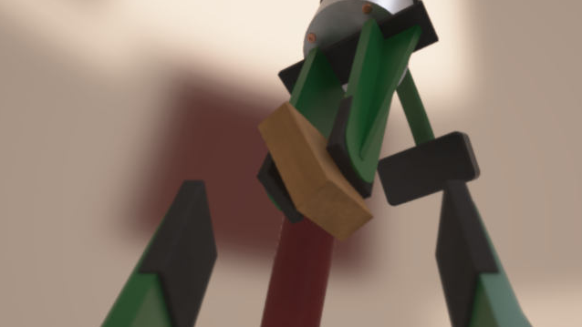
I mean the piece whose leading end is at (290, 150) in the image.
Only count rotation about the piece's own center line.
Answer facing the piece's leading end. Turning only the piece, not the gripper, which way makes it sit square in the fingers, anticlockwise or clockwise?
clockwise
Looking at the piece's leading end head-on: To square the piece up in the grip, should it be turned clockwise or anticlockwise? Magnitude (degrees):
clockwise, 22.4°
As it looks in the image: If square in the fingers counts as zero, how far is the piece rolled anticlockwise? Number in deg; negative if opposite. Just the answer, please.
22.4
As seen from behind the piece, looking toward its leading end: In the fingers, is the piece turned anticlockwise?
no
